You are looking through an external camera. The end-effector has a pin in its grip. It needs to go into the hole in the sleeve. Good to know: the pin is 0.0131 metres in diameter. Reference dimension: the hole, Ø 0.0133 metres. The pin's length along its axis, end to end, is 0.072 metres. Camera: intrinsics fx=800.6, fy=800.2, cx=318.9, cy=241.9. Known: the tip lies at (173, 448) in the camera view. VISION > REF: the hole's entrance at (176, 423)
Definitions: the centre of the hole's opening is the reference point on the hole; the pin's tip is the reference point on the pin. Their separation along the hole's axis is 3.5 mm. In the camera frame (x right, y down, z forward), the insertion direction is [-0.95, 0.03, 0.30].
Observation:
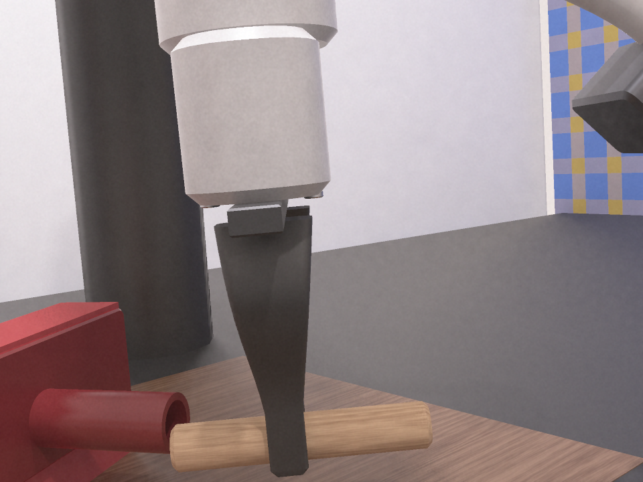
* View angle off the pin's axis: 80°
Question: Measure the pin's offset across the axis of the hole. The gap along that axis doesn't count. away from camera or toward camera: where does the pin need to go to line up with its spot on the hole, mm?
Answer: away from camera, 7 mm
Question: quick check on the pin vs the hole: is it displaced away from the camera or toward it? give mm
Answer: toward the camera, 7 mm
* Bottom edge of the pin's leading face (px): (174, 467)
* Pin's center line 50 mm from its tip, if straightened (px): (346, 457)
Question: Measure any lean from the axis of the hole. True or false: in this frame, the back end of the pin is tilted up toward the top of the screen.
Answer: True
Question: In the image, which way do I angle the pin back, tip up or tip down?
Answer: Tip up
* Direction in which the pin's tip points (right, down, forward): [-1.00, 0.09, -0.02]
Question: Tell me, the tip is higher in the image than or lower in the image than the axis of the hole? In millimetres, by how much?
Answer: Lower, 7 mm
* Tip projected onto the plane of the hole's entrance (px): (161, 448)
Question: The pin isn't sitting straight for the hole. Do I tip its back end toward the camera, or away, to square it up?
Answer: Toward
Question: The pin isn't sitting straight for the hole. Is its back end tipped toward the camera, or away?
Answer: Away
